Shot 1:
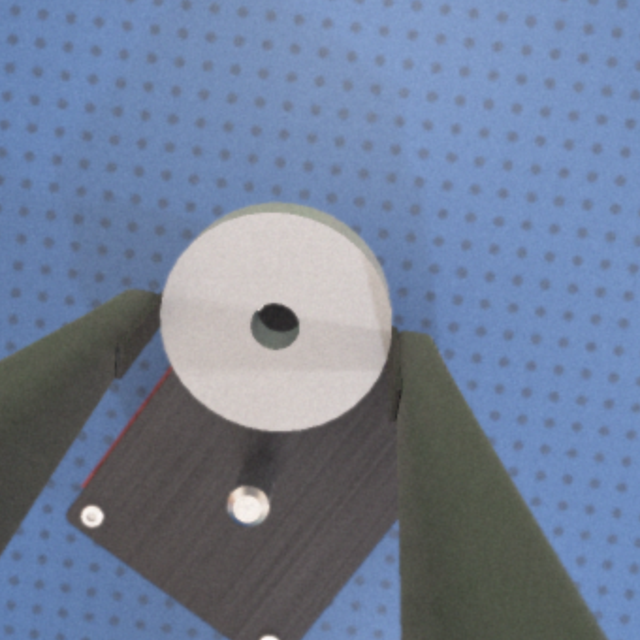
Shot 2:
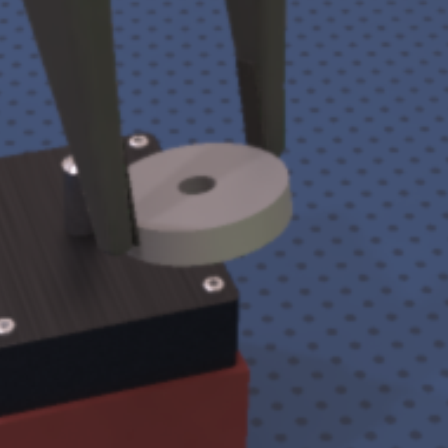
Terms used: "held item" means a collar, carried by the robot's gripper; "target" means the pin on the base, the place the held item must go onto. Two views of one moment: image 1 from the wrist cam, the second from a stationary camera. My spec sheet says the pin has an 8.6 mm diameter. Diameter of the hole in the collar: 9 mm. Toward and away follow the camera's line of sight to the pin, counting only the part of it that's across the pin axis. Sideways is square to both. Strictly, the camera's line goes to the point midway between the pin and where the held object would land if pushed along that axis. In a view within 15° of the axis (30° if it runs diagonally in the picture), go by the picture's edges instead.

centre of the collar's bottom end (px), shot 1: (280, 310)
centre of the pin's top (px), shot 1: (247, 509)
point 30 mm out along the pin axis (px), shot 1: (225, 579)
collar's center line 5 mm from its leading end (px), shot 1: (277, 319)
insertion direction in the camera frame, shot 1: [0.03, -0.10, 0.99]
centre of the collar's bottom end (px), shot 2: (201, 219)
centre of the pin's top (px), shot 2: (79, 158)
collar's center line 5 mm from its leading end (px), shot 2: (199, 200)
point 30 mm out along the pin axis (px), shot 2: (78, 56)
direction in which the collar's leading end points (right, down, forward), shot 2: [0.12, 0.93, 0.36]
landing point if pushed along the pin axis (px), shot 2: (201, 234)
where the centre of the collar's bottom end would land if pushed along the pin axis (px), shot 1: (282, 307)
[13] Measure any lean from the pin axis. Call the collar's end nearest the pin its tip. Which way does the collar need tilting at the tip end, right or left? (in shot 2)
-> Left
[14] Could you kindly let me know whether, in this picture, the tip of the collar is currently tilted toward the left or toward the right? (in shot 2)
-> The tip is tilted toward the right.
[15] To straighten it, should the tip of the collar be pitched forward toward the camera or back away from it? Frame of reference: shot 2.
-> The tip should be pitched back away from the camera.
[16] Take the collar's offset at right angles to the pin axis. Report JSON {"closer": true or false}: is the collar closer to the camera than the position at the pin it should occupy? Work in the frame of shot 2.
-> {"closer": true}
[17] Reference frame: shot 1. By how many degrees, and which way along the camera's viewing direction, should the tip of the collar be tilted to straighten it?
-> 12° away from the camera
